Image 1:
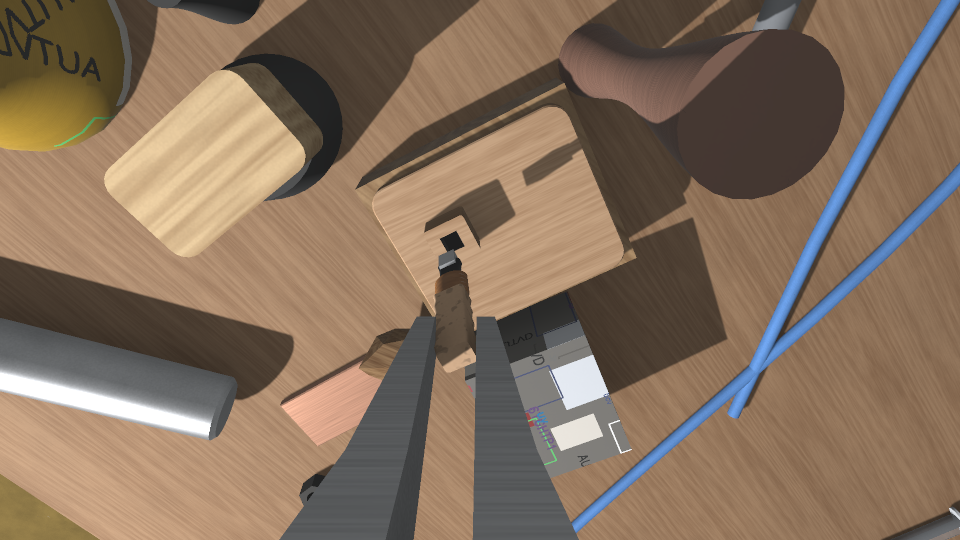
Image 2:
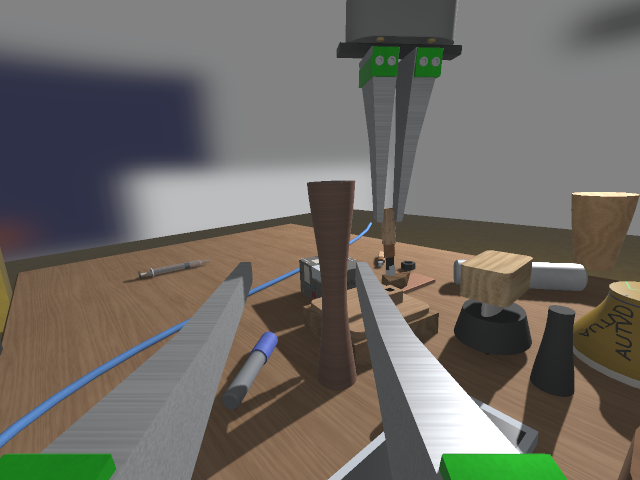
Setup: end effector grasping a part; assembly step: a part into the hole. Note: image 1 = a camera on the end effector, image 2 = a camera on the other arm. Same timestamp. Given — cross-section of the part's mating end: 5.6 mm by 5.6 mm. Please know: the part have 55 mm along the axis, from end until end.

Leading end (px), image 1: (449, 258)
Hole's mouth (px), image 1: (452, 242)
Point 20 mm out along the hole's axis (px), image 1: (451, 265)
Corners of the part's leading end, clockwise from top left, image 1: (438, 255), (453, 248), (460, 262), (445, 268)
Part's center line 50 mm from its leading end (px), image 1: (455, 344)
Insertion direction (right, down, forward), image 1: [-0.04, -0.41, 0.91]
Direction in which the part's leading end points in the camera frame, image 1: [-0.08, -0.46, 0.88]
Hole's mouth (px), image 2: (389, 289)
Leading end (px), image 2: (390, 274)
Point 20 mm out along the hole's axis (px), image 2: (390, 266)
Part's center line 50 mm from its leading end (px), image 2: (387, 215)
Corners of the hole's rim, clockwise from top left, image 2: (384, 289), (390, 287), (395, 290), (389, 291)
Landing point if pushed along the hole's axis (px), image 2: (390, 289)
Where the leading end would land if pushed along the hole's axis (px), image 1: (449, 245)
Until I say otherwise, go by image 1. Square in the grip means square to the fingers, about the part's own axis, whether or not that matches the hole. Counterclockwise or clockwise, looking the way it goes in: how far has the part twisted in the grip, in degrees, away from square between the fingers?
counterclockwise, 24 degrees
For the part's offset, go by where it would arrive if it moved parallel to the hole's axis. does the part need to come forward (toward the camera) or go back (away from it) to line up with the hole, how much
forward, 1.0 mm
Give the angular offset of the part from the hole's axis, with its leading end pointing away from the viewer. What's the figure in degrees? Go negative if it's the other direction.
-3
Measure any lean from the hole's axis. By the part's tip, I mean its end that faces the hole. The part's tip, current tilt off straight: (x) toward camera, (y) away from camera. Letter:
x
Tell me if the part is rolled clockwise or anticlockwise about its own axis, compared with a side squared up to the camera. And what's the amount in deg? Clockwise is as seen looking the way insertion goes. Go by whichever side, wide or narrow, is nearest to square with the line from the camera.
Anticlockwise, 22°
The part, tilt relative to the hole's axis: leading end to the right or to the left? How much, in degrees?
Left, 3°
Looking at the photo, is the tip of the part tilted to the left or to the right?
To the left.
